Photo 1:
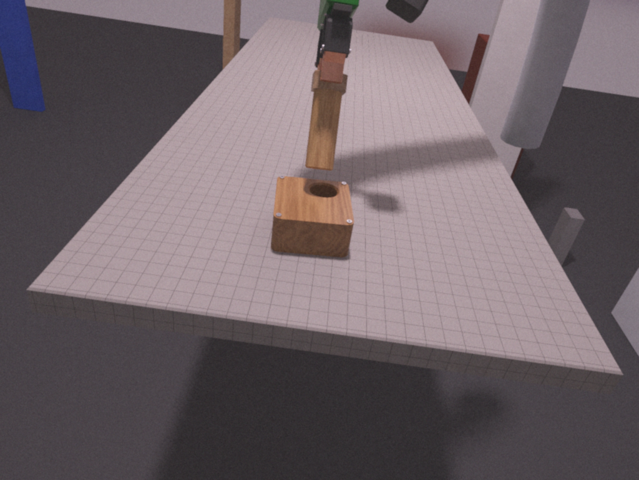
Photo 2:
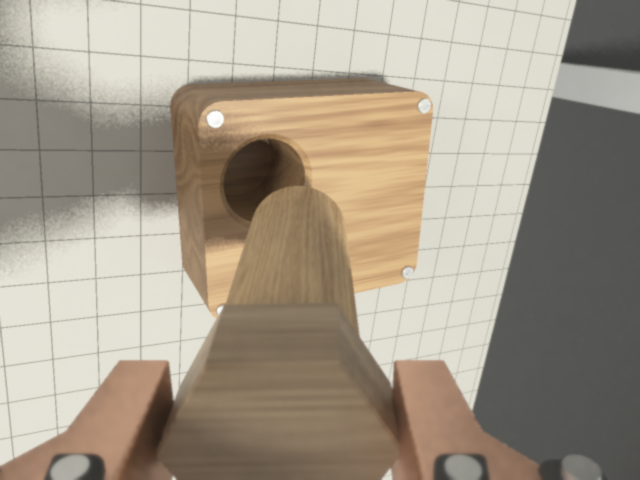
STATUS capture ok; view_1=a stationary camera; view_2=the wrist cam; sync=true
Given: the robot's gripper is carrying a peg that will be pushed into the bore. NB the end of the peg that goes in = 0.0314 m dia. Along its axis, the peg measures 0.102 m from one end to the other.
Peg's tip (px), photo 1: (318, 169)
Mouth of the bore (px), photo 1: (323, 189)
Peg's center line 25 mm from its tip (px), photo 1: (321, 146)
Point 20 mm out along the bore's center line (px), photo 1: (326, 174)
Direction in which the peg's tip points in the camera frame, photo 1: [-0.12, 0.98, 0.13]
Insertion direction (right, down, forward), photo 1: [-0.13, 0.82, 0.55]
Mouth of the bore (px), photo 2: (267, 183)
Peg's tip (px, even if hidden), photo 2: (298, 229)
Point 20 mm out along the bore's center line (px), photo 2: (289, 200)
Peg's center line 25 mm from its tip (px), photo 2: (296, 260)
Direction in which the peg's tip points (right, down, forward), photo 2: [0.00, -0.38, 0.93]
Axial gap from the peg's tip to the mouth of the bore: 25.6 mm
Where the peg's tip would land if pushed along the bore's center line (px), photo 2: (270, 205)
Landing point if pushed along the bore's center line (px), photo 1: (316, 189)

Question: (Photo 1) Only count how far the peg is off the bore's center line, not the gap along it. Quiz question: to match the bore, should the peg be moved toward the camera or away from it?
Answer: Away from it

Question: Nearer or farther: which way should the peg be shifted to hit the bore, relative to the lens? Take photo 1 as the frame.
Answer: Farther

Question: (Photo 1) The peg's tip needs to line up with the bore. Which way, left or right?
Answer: Right

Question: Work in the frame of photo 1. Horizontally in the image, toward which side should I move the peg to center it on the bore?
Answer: The right.

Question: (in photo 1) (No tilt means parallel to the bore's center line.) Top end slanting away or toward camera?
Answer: away

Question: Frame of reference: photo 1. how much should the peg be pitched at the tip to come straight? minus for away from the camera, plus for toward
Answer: -26°

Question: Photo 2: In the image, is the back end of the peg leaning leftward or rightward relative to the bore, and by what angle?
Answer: Leftward, 26°

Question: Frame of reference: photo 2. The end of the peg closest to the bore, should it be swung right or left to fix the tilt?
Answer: It should be swung left.
